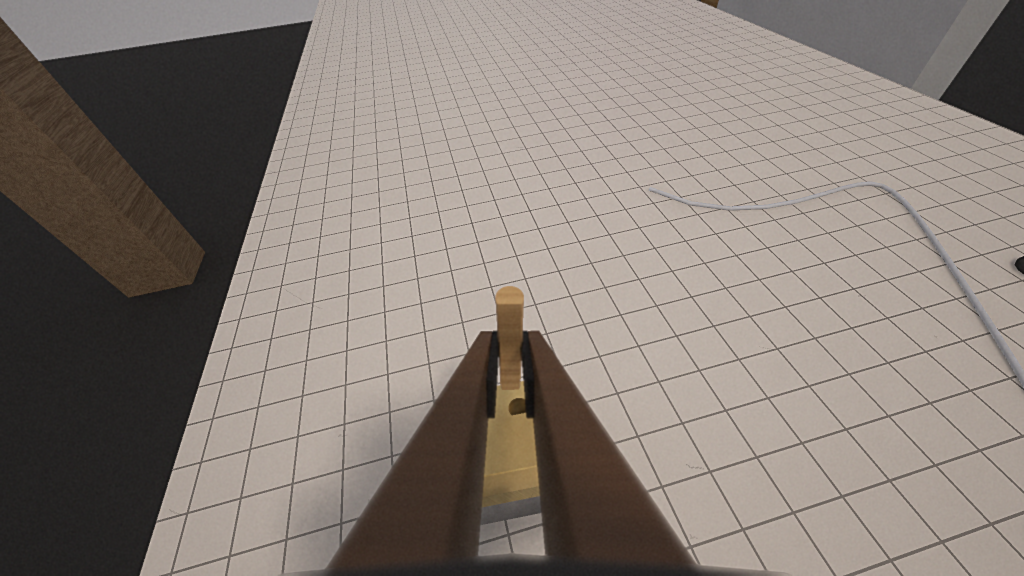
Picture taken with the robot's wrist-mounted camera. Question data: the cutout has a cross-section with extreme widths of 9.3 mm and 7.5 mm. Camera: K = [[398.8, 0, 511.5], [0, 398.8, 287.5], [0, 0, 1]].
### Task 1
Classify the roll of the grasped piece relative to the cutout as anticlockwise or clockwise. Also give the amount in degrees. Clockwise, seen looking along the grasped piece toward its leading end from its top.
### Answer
Clockwise, 8.9°
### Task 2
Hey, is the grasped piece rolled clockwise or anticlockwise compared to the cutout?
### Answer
Clockwise
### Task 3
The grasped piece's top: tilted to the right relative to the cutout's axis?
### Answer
Yes
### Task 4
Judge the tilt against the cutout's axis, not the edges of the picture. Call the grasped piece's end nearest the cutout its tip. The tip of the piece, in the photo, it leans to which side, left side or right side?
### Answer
left
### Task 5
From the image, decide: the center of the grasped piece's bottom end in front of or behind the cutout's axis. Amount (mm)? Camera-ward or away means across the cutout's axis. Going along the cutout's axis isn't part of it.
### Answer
Behind, 3.1 mm
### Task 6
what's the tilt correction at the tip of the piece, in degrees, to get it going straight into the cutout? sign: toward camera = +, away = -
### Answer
+5.1°
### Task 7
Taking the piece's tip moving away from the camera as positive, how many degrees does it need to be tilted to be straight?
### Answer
-5.1°
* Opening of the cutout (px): (519, 407)
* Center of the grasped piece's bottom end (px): (510, 384)
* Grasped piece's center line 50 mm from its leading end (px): (509, 317)
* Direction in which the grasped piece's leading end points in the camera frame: [0.00, 0.61, 0.79]
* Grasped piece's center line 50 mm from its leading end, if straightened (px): (498, 306)
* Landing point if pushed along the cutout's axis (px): (513, 401)
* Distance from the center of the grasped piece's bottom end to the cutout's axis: 3.8 mm
